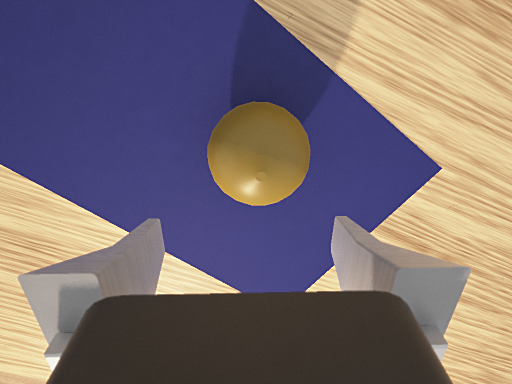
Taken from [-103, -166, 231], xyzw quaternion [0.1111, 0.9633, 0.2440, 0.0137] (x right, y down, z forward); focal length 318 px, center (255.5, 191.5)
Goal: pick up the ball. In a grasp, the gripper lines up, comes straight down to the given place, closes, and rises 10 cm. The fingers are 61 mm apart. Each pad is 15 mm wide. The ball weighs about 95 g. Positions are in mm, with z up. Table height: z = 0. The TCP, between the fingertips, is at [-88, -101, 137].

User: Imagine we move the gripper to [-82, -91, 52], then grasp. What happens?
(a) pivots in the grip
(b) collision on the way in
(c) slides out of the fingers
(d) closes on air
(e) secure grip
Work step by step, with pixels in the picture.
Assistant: Open fingertips: [191, 167] and [291, 166]
Their height above the table: 52 mm
Way in: a finger hits the ball at [293, 168].
Answer: b

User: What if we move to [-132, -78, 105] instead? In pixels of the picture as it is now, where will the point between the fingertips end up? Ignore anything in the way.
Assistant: [351, 213]

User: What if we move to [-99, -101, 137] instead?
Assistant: [280, 227]
